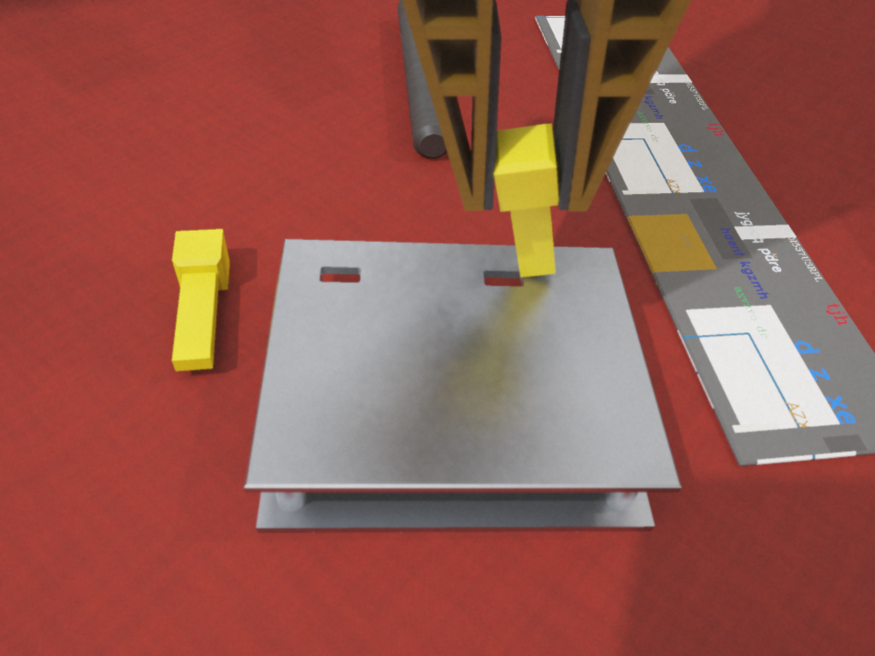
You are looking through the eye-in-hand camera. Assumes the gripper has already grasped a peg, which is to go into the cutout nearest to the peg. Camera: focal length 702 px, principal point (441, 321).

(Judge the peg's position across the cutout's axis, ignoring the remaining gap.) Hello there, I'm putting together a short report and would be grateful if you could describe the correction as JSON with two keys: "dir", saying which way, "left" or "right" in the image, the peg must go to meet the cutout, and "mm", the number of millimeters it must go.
{"dir": "left", "mm": 6}
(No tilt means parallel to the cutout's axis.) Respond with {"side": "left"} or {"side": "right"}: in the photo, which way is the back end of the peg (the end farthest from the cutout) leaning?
{"side": "left"}
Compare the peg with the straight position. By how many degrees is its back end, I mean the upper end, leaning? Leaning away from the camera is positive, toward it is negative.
-12°
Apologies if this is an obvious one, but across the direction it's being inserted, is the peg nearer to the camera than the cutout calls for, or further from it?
further
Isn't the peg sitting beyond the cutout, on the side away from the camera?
Yes
